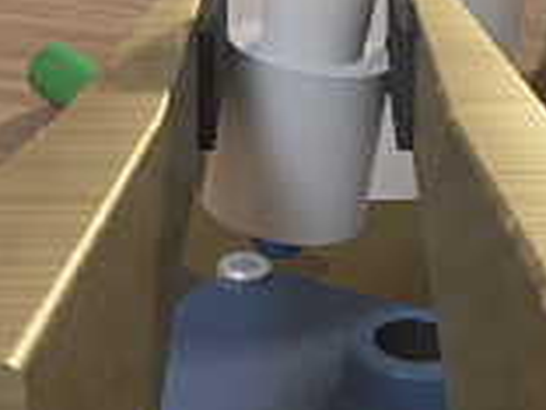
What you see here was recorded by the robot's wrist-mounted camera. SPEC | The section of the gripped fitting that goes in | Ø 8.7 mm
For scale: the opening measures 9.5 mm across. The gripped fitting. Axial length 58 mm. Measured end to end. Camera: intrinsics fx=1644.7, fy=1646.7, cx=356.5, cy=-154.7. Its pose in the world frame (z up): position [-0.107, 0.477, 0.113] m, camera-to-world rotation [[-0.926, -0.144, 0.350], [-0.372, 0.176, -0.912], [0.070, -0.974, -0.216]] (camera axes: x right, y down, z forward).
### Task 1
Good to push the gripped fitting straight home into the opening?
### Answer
No. Tilt the gripped fitting's back end 5.9° left and 2.2° closer to the camera, pivoting on its tip. Move the gripped fitting 16.4 mm right and 4.4 mm closer to the camera. Then guide it straight in.

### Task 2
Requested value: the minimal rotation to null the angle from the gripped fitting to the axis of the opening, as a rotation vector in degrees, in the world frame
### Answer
[-4, 5, 0]

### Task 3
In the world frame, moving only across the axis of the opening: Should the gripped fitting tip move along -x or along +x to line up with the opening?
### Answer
-x

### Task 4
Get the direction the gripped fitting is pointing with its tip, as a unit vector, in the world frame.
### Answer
[0.08, 0.07, -0.99]

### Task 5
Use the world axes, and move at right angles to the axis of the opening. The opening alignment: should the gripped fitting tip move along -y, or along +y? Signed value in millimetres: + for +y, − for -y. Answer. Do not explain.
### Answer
-1.5
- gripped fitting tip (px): (275, 250)
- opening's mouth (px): (415, 340)
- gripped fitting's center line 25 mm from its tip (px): (312, 39)
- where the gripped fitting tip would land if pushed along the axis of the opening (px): (271, 309)
